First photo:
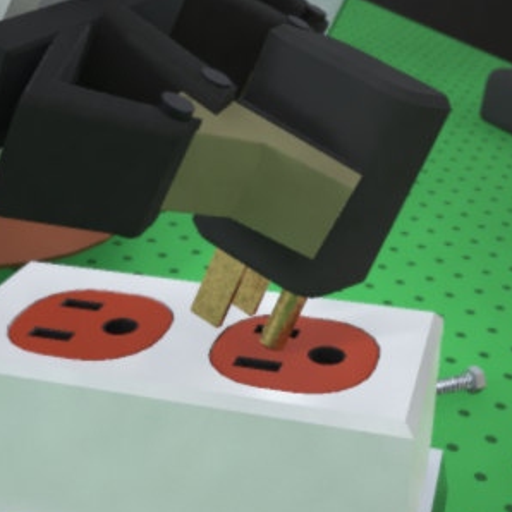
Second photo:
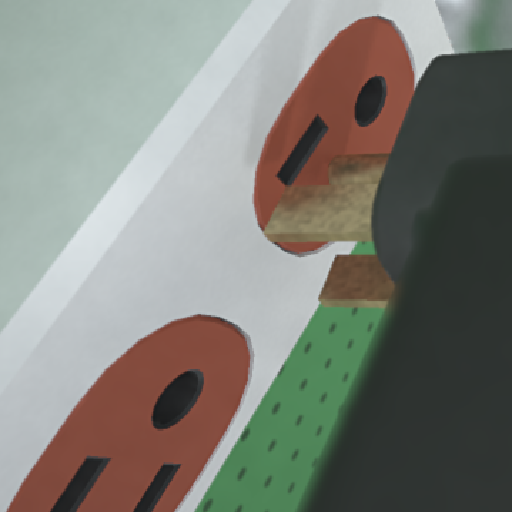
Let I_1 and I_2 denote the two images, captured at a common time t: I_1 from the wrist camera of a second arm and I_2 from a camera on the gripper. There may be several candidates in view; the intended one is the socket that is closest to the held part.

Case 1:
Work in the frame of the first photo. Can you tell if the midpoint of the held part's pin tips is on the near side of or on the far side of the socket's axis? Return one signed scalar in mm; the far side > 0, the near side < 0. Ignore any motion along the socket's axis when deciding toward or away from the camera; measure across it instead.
3
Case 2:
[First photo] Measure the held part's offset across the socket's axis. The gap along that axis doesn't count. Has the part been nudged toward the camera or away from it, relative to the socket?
Away from it
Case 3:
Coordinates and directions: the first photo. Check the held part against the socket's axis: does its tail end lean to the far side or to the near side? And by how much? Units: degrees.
Far side, 3.7°
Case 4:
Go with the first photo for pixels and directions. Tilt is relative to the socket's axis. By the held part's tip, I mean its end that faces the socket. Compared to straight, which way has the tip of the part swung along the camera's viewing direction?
Toward the camera
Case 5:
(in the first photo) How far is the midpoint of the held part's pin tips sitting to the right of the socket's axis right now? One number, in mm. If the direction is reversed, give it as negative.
-9
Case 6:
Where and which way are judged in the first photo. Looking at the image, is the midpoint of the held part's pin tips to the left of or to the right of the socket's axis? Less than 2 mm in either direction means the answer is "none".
Left
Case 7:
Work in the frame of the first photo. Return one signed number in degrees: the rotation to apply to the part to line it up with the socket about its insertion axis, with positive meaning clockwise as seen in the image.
-15.0
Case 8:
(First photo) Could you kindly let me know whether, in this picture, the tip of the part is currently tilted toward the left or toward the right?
The tip is tilted toward the left.
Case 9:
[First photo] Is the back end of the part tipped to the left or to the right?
right
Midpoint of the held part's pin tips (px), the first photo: (244, 328)
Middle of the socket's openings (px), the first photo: (295, 350)
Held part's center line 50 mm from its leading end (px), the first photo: (363, 70)
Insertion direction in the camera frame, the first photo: [-0.01, 0.89, 0.46]
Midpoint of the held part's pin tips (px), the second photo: (318, 212)
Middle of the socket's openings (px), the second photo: (346, 139)
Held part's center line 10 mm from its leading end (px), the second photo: (396, 211)
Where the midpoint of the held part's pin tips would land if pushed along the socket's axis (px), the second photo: (300, 203)
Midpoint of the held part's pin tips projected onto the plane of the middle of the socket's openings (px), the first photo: (244, 341)
